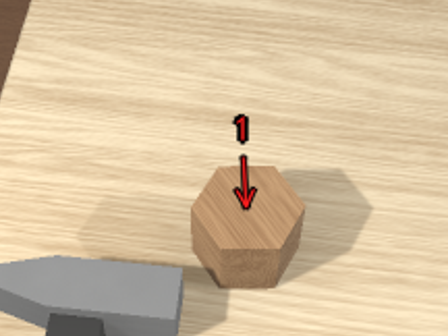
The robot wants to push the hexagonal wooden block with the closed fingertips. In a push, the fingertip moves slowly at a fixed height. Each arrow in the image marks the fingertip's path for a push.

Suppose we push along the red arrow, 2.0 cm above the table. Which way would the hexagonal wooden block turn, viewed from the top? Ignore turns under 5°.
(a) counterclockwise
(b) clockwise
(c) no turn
c

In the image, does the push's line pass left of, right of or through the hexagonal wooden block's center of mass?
Through it

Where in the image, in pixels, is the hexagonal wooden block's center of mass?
(246, 228)

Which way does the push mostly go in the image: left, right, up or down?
down

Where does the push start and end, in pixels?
From (243, 157) to (246, 206)
